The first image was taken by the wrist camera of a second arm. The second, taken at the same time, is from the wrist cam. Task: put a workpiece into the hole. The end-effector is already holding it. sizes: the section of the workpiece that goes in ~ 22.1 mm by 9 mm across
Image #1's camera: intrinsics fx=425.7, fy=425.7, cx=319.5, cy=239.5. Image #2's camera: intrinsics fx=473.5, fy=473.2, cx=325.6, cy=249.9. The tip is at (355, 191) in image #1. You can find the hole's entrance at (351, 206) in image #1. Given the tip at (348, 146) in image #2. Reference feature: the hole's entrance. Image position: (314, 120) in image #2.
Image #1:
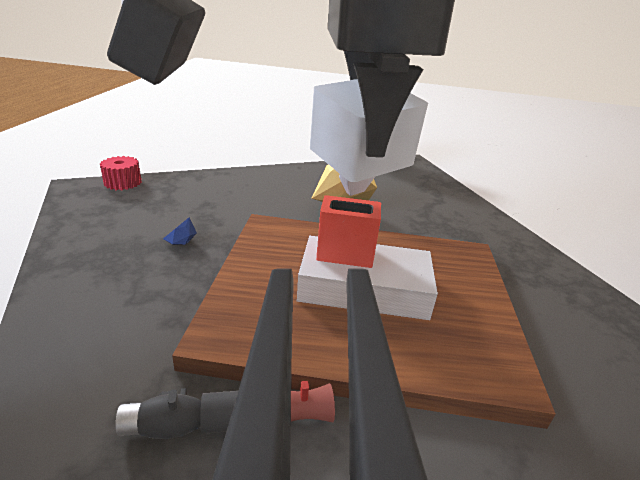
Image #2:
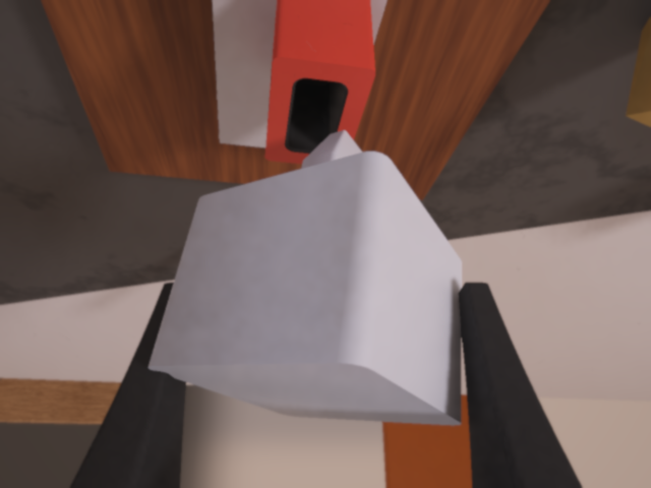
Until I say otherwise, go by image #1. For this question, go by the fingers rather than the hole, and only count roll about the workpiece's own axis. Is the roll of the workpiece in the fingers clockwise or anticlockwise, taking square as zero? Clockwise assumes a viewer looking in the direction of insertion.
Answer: anticlockwise
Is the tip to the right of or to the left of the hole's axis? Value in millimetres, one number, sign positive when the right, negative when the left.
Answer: 1.1
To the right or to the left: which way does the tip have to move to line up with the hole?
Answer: left
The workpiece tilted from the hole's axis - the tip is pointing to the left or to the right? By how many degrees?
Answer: left, 1°
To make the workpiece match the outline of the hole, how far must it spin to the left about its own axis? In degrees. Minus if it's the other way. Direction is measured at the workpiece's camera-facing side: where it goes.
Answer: 41
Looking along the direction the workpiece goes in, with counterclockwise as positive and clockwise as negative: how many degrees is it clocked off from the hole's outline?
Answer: 41°
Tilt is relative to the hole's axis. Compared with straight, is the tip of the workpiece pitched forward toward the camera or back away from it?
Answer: The tip is pitched back away from the camera.
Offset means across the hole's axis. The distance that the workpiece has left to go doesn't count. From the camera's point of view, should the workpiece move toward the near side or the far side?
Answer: Toward the near side.
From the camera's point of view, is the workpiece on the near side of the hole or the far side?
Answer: The far side.
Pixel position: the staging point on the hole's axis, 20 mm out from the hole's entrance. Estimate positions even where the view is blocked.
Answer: (355, 175)
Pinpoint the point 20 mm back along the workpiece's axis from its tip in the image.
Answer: (359, 162)
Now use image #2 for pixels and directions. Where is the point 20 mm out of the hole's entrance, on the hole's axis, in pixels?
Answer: (313, 188)
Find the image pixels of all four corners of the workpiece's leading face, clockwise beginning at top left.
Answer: (328, 134), (345, 129), (366, 158), (350, 162)
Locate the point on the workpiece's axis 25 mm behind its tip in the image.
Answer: (335, 236)
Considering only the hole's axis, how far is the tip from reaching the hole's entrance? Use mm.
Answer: 6.0 mm
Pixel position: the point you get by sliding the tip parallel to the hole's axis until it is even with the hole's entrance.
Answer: (347, 127)
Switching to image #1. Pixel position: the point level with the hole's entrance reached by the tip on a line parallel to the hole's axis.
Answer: (354, 200)
